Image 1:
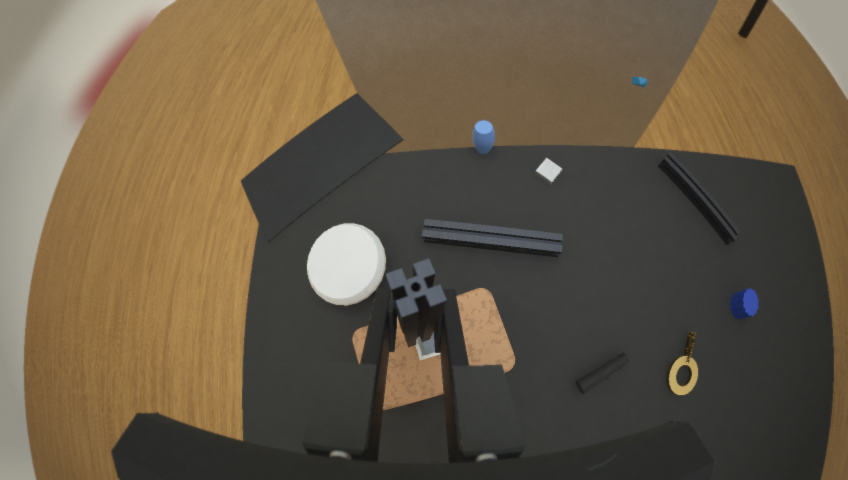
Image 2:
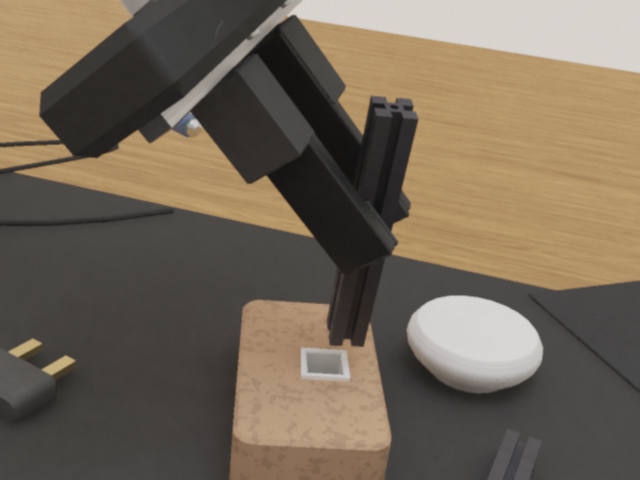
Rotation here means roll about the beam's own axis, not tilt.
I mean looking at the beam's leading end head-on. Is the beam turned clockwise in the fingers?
yes

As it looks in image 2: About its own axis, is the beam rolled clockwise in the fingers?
no

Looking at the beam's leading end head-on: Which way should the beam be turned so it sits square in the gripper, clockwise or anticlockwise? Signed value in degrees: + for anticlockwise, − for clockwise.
22.2
